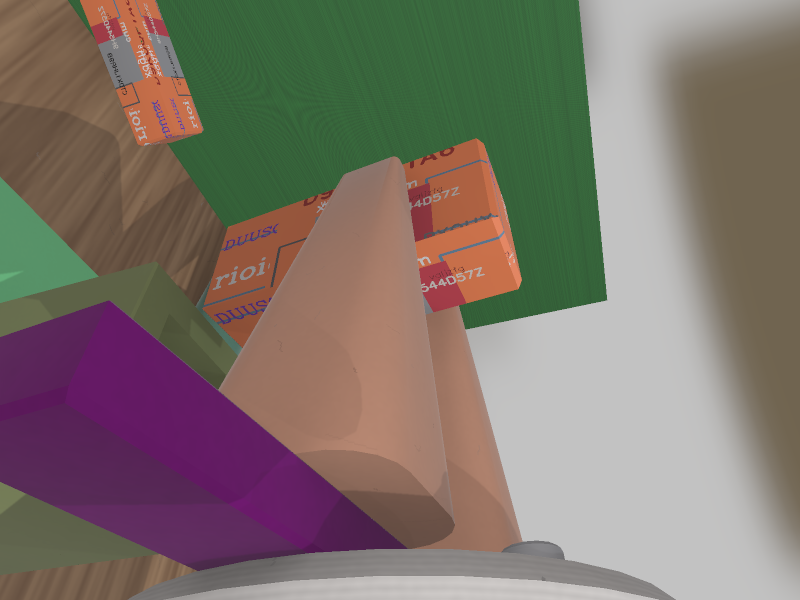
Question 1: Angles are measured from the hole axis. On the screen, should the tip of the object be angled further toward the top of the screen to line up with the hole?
Yes
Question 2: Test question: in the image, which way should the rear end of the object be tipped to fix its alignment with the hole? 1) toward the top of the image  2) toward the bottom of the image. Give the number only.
2
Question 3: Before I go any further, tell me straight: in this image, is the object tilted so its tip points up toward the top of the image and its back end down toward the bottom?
No
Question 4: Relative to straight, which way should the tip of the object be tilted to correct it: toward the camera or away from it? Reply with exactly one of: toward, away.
toward
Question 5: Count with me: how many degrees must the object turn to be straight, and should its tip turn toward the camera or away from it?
3 degrees, toward the camera.
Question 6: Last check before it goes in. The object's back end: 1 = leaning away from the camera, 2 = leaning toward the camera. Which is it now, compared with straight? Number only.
2
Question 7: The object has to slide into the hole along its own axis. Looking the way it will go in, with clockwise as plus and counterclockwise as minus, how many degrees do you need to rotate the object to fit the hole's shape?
+2°
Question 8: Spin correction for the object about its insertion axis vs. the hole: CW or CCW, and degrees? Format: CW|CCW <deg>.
CW 2
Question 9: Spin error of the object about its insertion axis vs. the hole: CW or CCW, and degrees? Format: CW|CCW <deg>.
CCW 2
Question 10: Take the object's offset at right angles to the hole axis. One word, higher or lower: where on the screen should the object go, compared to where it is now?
lower
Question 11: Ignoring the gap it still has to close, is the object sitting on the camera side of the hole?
No
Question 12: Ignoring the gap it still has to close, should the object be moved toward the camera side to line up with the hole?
Yes
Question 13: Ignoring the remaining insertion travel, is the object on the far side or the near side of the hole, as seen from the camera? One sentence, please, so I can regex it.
It is on the far side.
